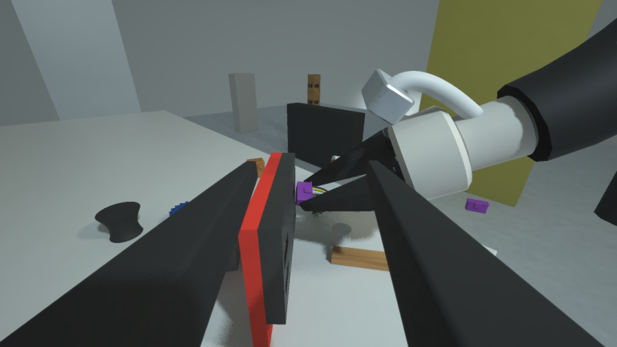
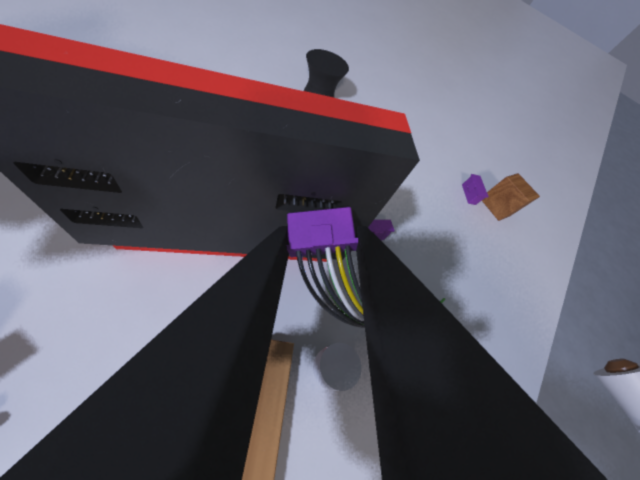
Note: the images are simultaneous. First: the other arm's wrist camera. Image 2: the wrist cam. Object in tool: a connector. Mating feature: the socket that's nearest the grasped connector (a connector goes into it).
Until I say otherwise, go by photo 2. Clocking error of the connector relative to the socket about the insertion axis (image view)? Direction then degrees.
CCW 18 deg

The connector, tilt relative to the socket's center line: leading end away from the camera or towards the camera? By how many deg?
9° towards

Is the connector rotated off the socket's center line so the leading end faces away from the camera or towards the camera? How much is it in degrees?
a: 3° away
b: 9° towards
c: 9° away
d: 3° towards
b

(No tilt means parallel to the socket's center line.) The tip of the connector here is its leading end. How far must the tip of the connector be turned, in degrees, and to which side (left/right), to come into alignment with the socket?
2 degrees, right

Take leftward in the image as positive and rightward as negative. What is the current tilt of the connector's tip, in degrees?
2°

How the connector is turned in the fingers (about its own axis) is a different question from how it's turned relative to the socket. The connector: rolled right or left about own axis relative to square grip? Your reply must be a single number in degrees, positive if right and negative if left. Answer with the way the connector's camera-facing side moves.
1

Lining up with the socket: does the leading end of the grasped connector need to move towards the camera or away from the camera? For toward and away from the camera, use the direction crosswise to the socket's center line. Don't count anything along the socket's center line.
towards
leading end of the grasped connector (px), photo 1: (296,193)
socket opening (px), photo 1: (293,193)
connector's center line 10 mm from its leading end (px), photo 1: (305,193)
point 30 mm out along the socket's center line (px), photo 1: (321,193)
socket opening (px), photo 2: (308,205)
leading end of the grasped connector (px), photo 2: (319,215)
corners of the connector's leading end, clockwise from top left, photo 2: (286,213), (351,206), (349,217), (290,223)
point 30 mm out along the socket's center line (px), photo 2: (311,267)
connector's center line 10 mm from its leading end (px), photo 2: (321,235)
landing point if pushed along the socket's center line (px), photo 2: (319,210)
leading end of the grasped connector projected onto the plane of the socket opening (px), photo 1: (294,193)
